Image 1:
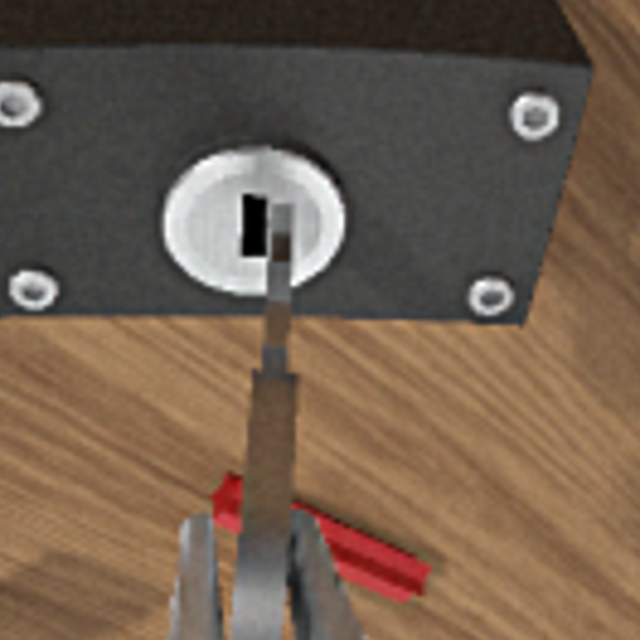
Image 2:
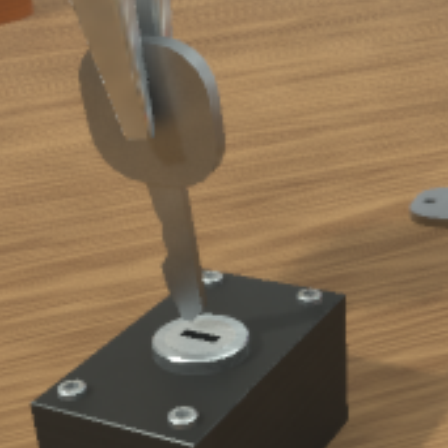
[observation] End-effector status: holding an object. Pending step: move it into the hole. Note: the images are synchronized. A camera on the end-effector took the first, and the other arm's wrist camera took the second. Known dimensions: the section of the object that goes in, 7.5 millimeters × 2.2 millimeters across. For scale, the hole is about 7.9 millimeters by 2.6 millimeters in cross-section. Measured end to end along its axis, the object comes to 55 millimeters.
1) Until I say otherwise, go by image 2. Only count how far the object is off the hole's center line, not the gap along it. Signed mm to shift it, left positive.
-1.6 mm
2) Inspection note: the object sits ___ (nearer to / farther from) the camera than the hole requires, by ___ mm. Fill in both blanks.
Farther from, 3.9 mm
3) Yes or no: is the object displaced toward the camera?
No
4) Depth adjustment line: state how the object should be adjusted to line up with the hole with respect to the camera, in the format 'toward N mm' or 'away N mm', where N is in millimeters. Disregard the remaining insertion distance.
toward 3.9 mm
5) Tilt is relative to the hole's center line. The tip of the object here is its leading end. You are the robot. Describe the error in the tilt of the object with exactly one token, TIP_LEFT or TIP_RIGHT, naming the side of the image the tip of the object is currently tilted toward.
TIP_RIGHT
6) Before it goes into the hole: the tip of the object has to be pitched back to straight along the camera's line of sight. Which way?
Toward the lens
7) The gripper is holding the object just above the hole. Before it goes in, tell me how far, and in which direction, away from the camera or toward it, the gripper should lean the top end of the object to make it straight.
6 degrees, away from the camera
